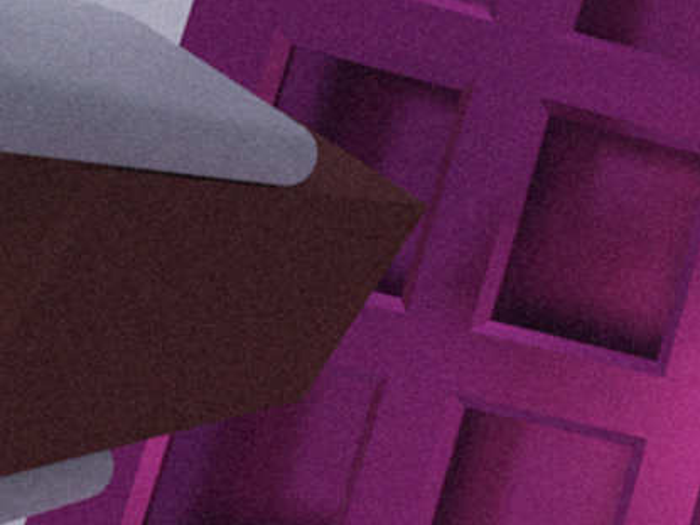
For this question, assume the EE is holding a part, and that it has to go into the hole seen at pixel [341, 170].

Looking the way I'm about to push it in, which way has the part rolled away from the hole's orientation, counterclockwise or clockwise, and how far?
Clockwise, 19°.

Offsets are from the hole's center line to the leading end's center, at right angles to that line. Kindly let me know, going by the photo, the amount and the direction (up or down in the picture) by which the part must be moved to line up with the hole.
Up, 11.8 mm

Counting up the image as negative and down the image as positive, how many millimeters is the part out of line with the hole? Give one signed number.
+11.8 mm

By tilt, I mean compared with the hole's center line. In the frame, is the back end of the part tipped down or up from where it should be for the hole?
down

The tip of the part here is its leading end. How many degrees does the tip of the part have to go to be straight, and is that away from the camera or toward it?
4°, away from the camera

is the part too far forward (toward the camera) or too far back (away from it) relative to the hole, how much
too far forward, 16.1 mm
